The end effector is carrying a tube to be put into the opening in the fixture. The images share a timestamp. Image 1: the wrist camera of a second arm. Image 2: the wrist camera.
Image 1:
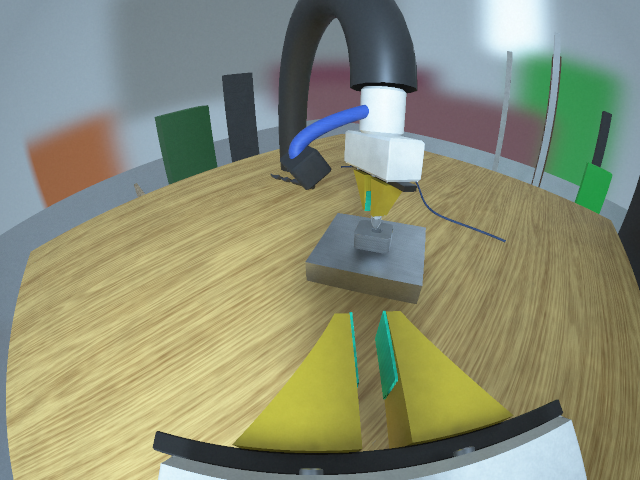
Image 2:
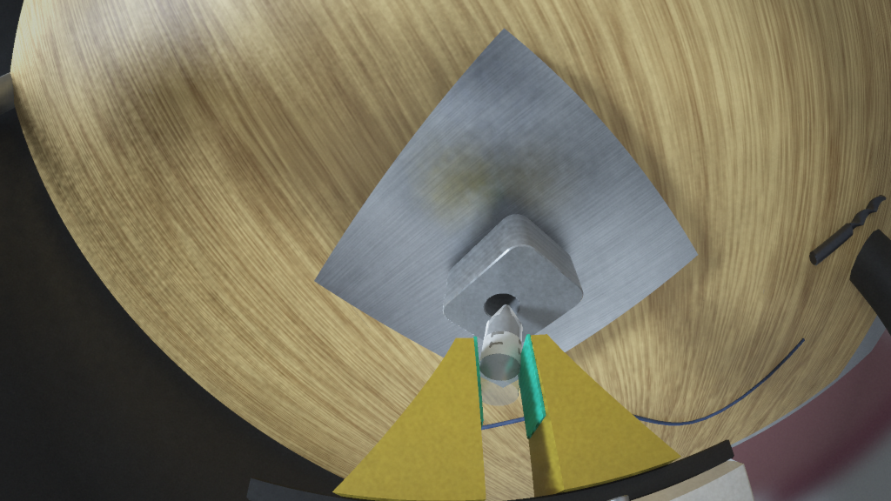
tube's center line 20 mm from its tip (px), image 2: [502, 347]
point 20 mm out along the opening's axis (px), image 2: [504, 350]
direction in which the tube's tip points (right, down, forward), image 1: [0.08, 0.74, 0.67]
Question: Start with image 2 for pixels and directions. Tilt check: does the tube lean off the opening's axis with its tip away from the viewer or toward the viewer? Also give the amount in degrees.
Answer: 7 degrees away
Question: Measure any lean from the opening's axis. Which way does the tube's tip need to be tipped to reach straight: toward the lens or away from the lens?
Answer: Toward the lens, by 7°.
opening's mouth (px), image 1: [376, 230]
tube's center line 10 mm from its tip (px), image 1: [375, 222]
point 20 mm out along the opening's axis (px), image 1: [378, 215]
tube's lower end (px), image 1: [375, 228]
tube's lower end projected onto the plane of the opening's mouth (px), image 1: [375, 229]
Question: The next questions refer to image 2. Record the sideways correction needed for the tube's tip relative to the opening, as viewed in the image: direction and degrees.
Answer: Left, 6°
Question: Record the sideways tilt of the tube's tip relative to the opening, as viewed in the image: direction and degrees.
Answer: Right, 6°
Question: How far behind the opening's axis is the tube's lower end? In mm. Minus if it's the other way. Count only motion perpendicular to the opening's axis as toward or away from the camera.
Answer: -0.9
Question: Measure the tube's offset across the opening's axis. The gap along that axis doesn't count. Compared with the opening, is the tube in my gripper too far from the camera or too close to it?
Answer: It's too close to the camera.
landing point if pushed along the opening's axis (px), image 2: [506, 305]
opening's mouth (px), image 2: [502, 307]
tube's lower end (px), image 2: [506, 307]
